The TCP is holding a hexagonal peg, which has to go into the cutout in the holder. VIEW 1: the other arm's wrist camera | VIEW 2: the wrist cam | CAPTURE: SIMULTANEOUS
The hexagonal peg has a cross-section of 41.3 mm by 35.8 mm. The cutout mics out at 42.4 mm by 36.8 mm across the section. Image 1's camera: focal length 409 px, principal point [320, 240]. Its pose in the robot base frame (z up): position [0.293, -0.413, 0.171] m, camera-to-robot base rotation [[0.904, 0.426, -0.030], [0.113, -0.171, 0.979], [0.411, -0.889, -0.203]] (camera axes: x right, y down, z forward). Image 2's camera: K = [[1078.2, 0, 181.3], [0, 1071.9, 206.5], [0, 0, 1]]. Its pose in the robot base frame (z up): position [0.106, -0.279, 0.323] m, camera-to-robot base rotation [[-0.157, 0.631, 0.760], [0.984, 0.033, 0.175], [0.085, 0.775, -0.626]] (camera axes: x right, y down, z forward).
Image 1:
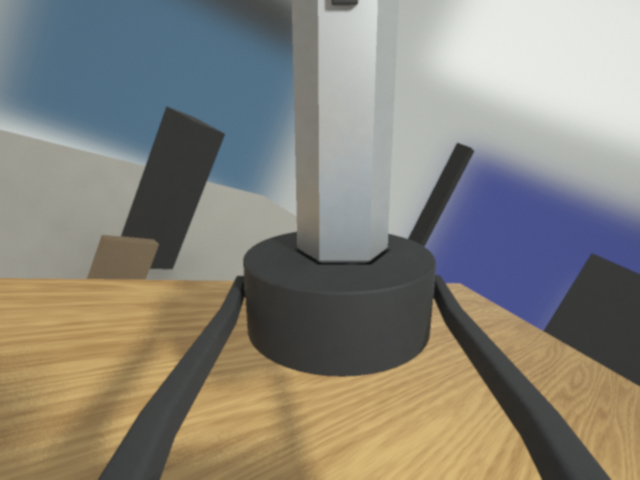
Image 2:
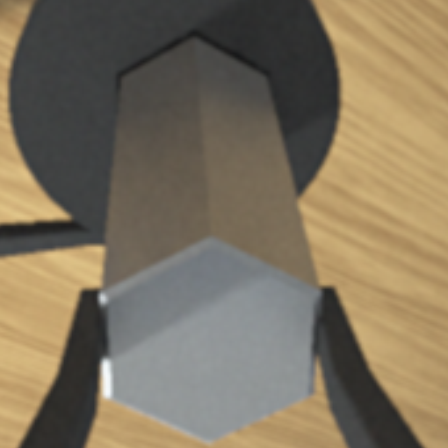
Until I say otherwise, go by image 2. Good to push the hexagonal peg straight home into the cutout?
Yes. It's lined up and straight, so guide it straight in.

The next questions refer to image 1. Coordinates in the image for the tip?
[342, 249]

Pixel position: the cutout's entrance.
[342, 250]

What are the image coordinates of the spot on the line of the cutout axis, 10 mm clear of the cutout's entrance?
[342, 229]

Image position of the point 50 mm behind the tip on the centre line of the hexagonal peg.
[343, 137]

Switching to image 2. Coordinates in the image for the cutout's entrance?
[193, 113]

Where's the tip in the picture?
[193, 113]

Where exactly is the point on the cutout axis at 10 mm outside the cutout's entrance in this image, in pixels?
[194, 128]

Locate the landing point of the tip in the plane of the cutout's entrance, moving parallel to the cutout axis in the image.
[193, 113]

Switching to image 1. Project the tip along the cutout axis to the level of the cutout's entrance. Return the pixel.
[342, 250]
